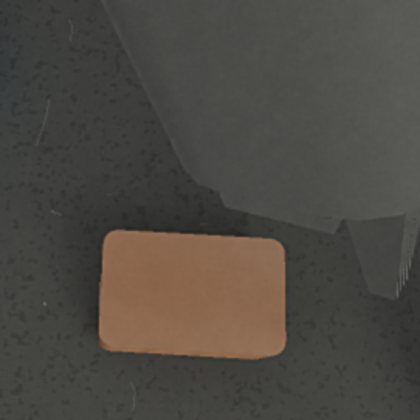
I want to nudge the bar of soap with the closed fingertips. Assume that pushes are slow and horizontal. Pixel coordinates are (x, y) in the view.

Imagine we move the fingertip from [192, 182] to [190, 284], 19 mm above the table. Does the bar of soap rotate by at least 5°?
No
